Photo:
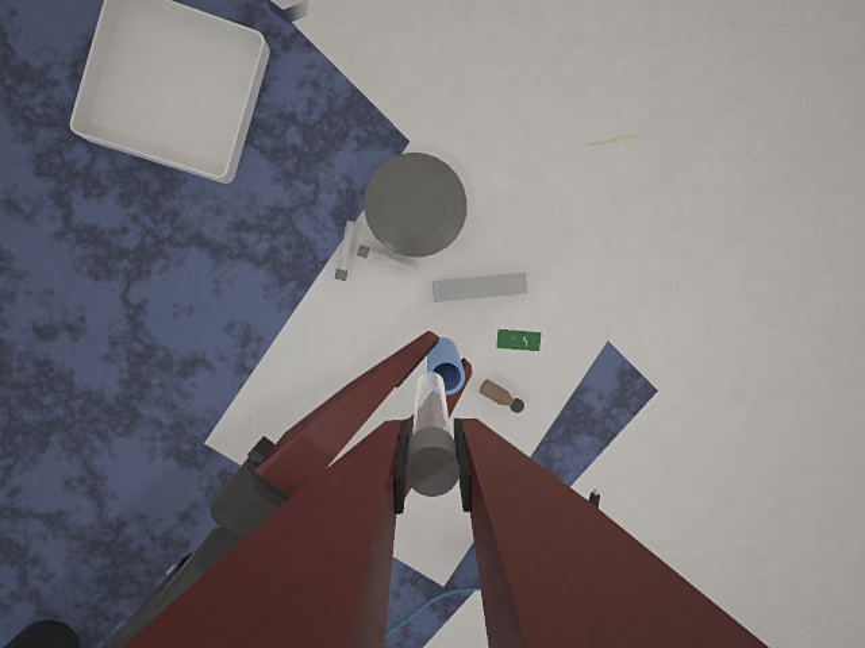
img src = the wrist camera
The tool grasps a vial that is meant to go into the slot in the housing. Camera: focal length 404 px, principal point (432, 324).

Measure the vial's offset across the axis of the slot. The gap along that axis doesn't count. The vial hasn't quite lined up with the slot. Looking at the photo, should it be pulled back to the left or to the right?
It should be pulled back to the right.
